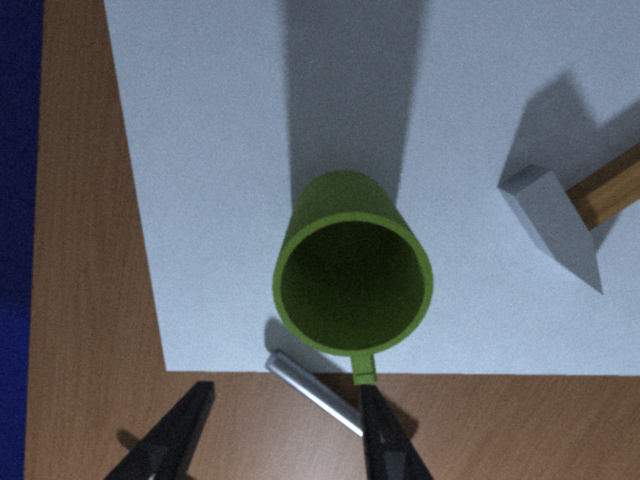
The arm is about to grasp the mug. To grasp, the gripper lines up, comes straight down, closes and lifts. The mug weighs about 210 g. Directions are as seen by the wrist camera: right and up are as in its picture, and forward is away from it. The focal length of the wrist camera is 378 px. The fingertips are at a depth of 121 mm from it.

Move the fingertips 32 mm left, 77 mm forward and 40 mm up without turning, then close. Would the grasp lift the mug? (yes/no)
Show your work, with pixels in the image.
Open fingertips: (195, 254) and (282, 256)
Their height above the table: 64 mm
Way in: a finger hits the mug at (275, 287).
Answer: no
